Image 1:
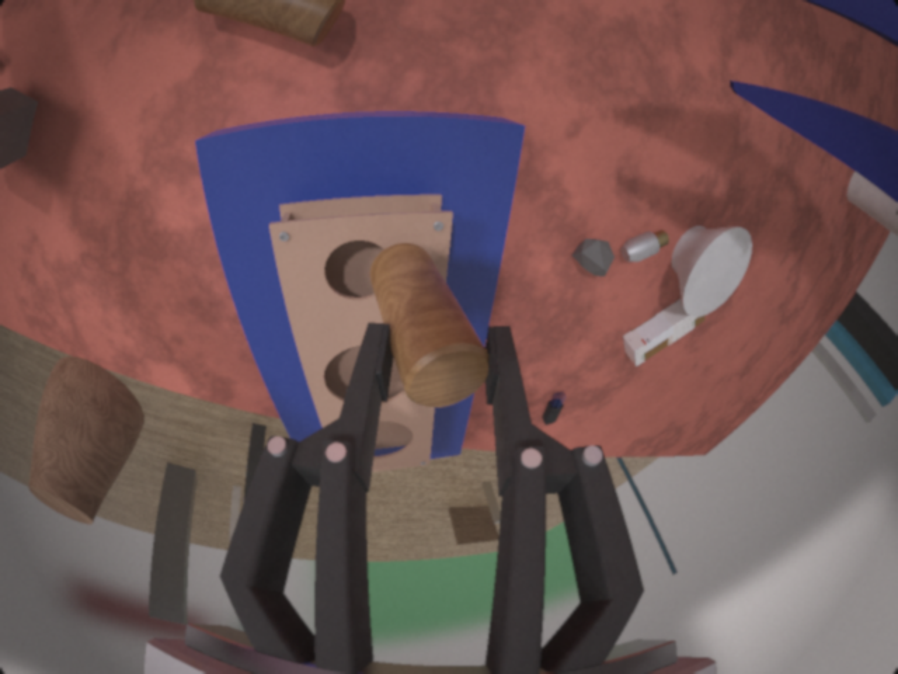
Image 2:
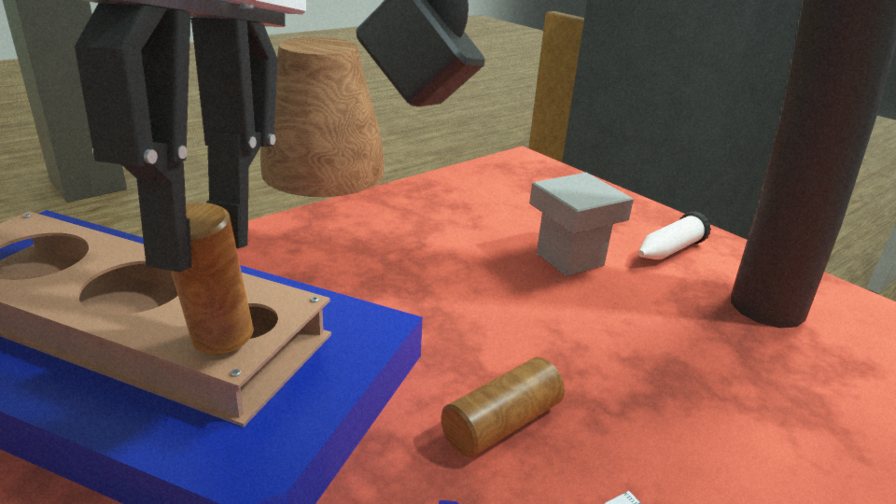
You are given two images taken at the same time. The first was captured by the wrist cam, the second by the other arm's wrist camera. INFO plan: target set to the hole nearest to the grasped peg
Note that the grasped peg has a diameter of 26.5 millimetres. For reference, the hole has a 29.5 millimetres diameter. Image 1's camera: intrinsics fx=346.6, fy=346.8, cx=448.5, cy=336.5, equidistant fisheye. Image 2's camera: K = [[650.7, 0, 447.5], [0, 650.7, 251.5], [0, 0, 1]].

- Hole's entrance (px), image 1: (358, 271)
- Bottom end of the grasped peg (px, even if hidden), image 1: (400, 269)
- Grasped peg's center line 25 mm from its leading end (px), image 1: (416, 305)
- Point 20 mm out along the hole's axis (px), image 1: (359, 298)
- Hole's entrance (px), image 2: (245, 320)
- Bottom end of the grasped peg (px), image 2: (223, 335)
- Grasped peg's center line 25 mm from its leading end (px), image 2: (212, 292)
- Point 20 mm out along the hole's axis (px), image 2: (241, 285)
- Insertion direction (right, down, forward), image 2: [-0.06, 0.87, 0.49]
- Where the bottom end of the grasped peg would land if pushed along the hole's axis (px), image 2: (224, 342)
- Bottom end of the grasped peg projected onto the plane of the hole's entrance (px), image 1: (399, 265)
